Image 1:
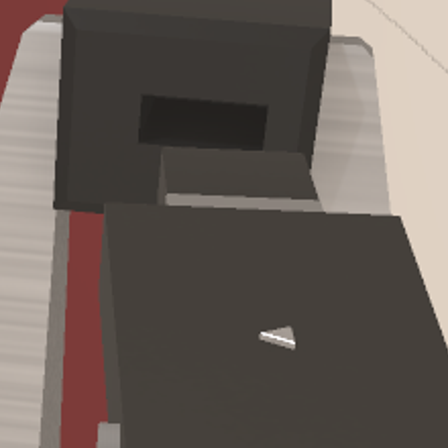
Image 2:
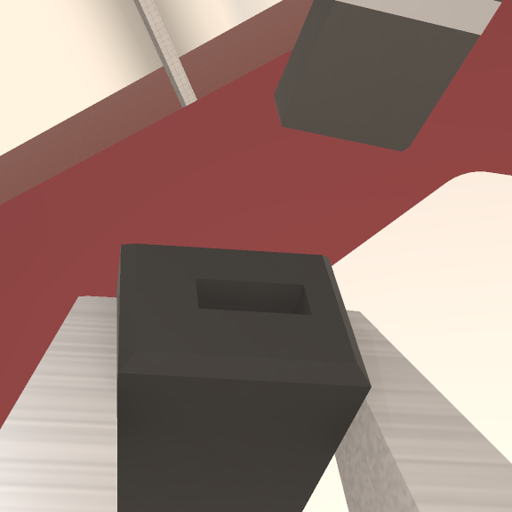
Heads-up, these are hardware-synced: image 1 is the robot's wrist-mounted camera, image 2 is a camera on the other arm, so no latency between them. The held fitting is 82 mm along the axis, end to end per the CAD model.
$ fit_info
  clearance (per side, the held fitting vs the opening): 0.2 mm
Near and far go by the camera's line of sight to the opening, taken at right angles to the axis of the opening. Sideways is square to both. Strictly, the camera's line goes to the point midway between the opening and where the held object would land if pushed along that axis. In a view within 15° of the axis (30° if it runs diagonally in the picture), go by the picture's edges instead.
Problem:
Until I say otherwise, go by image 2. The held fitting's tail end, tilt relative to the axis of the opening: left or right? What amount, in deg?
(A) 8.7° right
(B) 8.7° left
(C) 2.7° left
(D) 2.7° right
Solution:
A
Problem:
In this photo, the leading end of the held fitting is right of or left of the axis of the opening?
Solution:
Right
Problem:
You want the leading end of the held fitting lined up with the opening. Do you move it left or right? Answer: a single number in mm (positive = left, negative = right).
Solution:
3.5
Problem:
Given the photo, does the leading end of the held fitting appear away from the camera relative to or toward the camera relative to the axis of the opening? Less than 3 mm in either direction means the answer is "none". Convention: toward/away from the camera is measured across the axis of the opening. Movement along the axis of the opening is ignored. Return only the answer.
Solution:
Away
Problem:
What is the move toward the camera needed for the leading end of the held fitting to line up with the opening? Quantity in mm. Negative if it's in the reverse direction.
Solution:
3.6
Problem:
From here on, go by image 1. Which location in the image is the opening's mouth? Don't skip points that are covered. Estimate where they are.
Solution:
[202, 124]
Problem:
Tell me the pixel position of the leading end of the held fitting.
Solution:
[229, 174]
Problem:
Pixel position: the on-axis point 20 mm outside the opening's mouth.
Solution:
[187, 177]
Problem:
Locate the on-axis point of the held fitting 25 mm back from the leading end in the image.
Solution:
[250, 276]
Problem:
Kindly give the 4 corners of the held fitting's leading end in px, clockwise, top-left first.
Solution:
[165, 146], [299, 152], [292, 201], [160, 195]
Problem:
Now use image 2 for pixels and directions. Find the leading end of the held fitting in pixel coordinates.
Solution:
[337, 126]
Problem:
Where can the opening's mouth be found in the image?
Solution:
[252, 296]
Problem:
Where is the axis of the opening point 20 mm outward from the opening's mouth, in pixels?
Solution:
[290, 166]
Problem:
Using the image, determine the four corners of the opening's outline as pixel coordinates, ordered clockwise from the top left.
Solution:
[195, 278], [303, 284], [311, 315], [198, 308]
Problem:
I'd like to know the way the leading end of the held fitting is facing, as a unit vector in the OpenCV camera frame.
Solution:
[-0.20, 0.65, 0.73]
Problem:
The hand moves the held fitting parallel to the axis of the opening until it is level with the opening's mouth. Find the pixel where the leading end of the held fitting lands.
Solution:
[283, 287]
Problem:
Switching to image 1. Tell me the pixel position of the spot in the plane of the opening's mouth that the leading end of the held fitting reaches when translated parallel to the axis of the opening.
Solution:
[242, 109]
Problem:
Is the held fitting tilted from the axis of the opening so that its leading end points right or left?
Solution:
Left
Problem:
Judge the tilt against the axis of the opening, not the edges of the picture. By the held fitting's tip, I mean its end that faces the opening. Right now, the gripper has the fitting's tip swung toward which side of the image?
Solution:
Left
